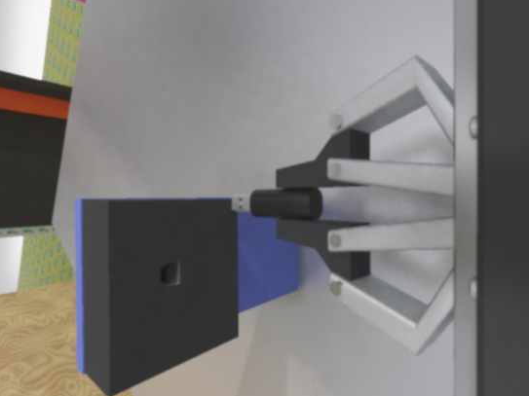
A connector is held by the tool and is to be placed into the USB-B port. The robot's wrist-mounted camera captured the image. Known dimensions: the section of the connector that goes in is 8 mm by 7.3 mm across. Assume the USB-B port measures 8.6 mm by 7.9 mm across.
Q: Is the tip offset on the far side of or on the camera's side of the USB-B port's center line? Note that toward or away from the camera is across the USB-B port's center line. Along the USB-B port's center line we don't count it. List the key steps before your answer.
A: Tip at (237, 203), USB-B port at (170, 274)
Gap along the axis ≈ 0.2 mm
Pushed straight in, it lands at (237, 203)
Its miss has a component of 54.8 px away from the camera
Scale that way ≈ 1.91 px/mm
Offset = 54.8 / 1.91 = 28.7 mm
=> Far side

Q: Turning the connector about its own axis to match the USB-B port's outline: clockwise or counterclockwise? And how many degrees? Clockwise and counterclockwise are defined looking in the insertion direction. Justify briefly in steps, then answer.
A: Across its tip, its midline runs from (237, 194) to (237, 211)
Matched to the USB-B port, that would run from (237, 194) to (237, 211)
So it's rolled about 0°
=> 0 deg

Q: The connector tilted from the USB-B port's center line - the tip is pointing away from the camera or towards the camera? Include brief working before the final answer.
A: If it were straight, the connector would be seen about 43° from end-on
It's seen about 45° from end-on
Its tail end leans 45 - 43 = 2° away from the camera, so its tip points towards the camera
=> Towards

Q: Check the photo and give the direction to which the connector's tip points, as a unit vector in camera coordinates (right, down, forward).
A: [-0.76, 0.00, 0.65]
